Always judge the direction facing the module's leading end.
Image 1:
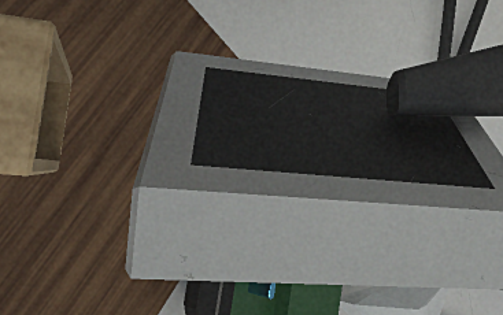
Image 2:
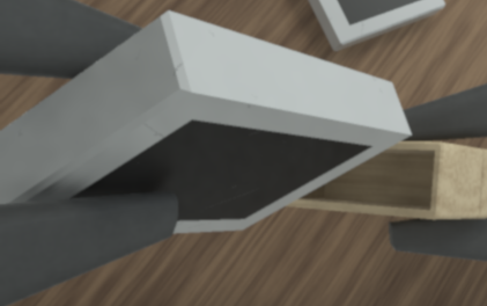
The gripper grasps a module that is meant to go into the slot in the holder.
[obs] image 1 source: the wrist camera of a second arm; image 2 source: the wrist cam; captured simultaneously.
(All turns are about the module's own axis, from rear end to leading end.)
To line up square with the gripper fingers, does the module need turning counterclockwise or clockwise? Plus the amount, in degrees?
Counterclockwise, 27°

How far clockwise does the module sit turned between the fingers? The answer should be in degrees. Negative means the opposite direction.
27
